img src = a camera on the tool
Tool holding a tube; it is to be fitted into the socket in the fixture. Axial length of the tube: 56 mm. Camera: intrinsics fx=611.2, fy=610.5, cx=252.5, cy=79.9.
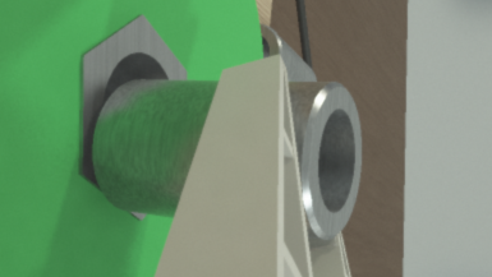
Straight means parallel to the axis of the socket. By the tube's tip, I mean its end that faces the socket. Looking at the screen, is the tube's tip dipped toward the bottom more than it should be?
No

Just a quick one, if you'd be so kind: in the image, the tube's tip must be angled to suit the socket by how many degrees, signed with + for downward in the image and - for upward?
+3.2°

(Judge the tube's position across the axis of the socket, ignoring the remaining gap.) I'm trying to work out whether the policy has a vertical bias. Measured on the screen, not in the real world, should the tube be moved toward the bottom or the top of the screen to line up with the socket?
Top

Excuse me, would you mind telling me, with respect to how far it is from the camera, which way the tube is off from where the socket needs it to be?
Too near the camera

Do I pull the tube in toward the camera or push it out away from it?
Push it out away from the camera, 6 mm.

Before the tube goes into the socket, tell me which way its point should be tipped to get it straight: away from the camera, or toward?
Toward
